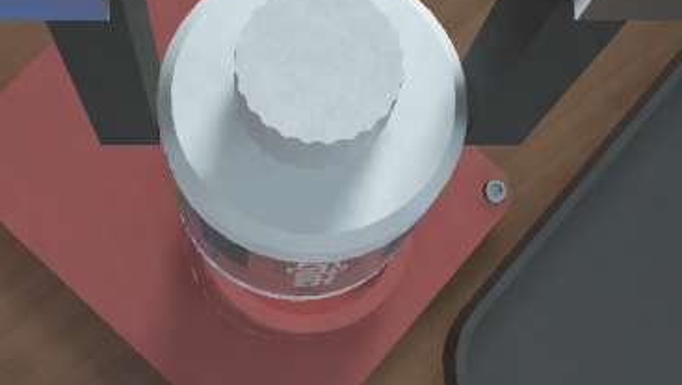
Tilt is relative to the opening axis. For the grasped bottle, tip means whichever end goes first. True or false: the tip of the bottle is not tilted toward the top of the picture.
True

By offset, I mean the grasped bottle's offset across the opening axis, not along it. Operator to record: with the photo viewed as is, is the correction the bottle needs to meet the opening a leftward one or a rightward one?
Rightward

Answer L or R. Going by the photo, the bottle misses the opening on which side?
L

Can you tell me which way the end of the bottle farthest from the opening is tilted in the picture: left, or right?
Left

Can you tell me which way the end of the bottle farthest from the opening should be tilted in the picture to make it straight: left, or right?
Right

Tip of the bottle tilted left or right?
Right
